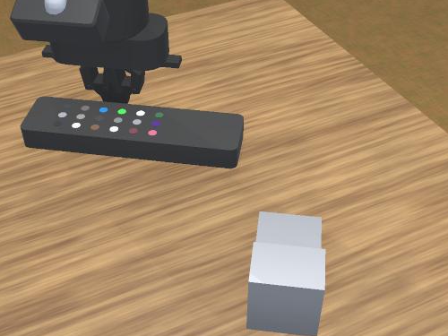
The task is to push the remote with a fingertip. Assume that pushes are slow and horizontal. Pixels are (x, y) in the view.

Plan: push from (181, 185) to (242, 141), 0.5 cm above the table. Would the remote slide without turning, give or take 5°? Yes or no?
No

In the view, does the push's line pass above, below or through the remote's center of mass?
Below it
